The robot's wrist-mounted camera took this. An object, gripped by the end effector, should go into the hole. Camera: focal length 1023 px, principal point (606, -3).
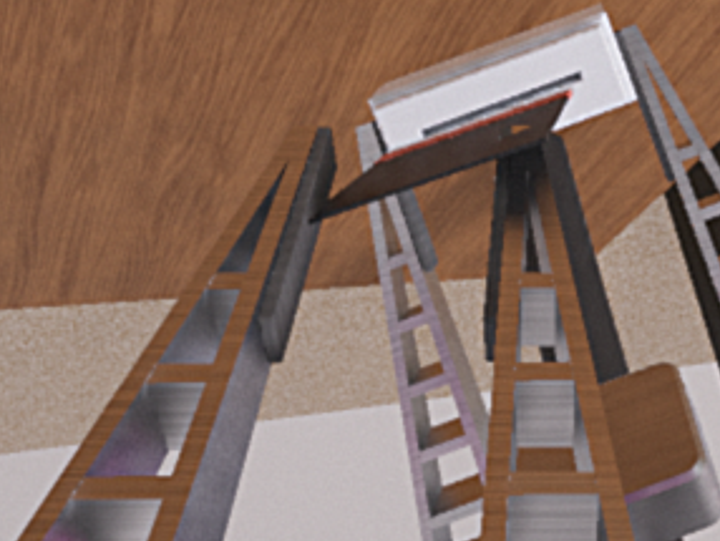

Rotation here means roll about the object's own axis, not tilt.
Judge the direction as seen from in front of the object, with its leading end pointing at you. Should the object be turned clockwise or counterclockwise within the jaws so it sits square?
Counterclockwise

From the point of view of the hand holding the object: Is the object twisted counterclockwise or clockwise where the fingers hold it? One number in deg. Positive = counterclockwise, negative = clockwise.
20

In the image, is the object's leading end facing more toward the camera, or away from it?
Away
